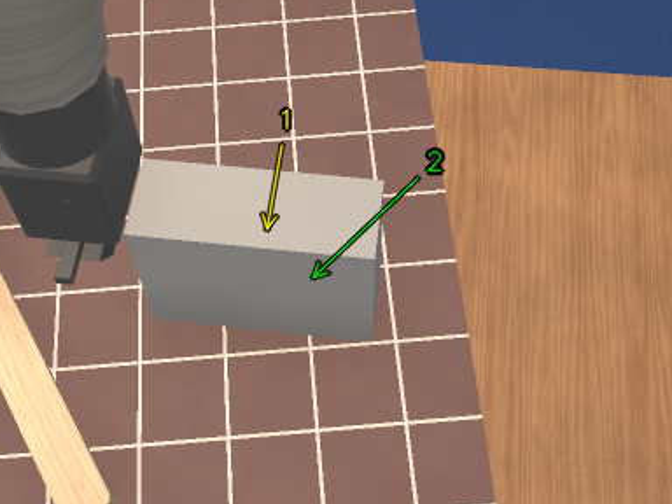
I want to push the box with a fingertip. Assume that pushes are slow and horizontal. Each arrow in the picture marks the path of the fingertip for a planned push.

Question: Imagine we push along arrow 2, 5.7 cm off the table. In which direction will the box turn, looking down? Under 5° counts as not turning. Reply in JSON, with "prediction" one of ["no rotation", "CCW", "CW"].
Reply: {"prediction": "CW"}
